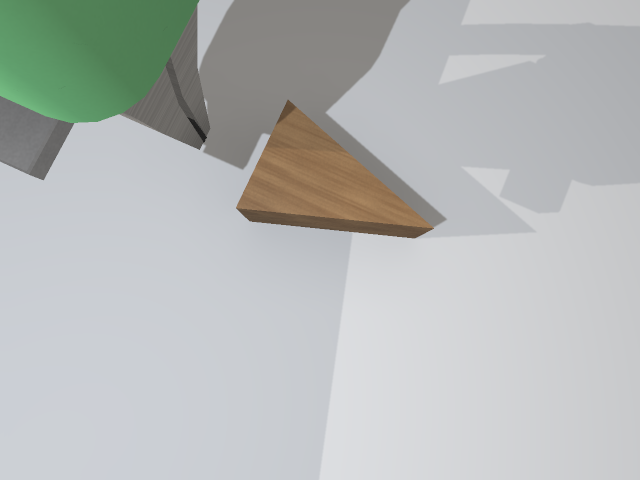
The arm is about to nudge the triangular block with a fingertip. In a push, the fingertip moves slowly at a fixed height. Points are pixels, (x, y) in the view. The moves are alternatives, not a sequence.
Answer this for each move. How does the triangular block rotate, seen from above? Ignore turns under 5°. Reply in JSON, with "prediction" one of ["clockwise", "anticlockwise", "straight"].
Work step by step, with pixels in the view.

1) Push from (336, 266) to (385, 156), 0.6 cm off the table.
Center of mass: (318, 187)
Looking along the push, its line passes 2.1 cm right of the center of mass.
Pushing on the right turns it counterclockwise.
Answer: {"prediction": "anticlockwise"}

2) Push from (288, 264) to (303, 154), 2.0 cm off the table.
Center of mass: (318, 187)
Looking along the push, its line passes 0.8 cm left of the center of mass.
Pushing on the left turns it clockwise.
Answer: {"prediction": "clockwise"}

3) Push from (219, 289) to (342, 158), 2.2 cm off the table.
Center of mass: (318, 187)
The line of the push goes through the center of mass.
The fingertip meets that side 37° from head-on, so it slides along it, and the force ends up left of the center of mass.
That turns it clockwise.
Answer: {"prediction": "clockwise"}
